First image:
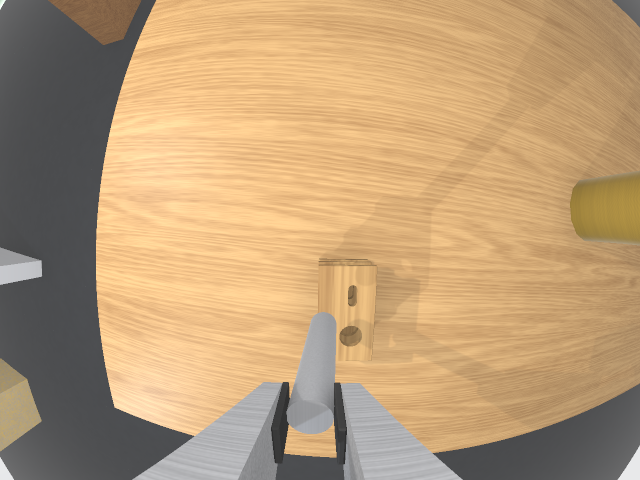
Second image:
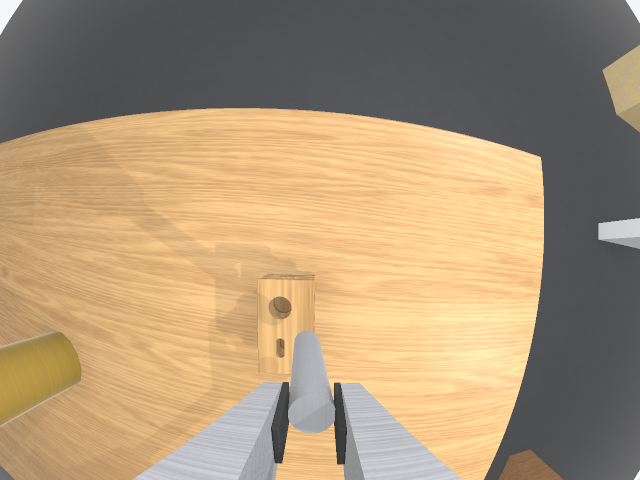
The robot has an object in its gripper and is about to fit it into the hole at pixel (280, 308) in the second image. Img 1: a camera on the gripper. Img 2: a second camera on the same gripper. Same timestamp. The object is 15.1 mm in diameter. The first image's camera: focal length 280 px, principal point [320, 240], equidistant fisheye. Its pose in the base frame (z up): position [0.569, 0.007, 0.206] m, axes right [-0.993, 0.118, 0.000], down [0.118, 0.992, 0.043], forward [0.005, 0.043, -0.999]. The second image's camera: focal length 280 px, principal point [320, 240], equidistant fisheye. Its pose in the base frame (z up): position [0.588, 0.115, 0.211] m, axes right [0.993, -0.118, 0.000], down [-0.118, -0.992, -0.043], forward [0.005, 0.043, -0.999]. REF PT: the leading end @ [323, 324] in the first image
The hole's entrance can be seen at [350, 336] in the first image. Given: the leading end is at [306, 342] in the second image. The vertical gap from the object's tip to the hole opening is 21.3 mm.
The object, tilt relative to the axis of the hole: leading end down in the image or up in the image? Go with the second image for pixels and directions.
down

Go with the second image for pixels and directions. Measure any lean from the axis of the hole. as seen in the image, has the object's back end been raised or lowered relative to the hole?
it's been raised.

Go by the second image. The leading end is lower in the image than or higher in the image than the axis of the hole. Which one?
lower
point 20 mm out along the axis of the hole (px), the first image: [354, 348]
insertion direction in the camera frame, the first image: [0.00, -0.04, 1.00]
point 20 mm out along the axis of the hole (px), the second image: [275, 314]
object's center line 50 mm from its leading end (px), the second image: [309, 375]
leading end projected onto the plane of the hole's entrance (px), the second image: [308, 332]
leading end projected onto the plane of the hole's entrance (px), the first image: [323, 313]
